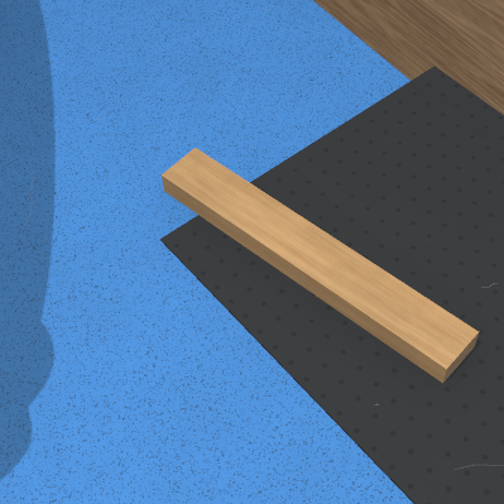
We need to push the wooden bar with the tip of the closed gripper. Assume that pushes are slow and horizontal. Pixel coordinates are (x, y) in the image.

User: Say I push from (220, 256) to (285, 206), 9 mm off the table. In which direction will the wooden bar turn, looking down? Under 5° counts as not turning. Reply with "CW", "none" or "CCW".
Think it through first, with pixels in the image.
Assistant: In the image, it goes mostly right.
The center of mass is at (309, 256).
The push's line passes above the center of mass.
Pushing right, above the center of mass, turns it clockwise.
Answer: CW
